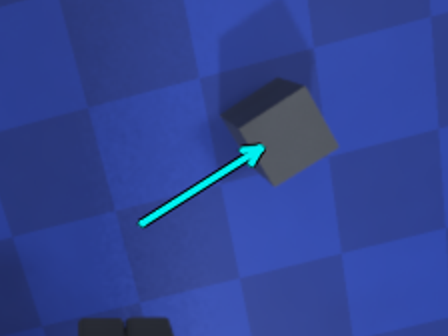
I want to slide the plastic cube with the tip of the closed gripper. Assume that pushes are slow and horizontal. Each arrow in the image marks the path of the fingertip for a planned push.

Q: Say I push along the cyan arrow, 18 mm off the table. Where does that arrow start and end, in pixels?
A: From (141, 223) to (260, 148)

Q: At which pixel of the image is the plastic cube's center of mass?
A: (276, 130)

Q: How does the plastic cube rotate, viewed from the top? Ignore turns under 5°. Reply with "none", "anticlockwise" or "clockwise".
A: none
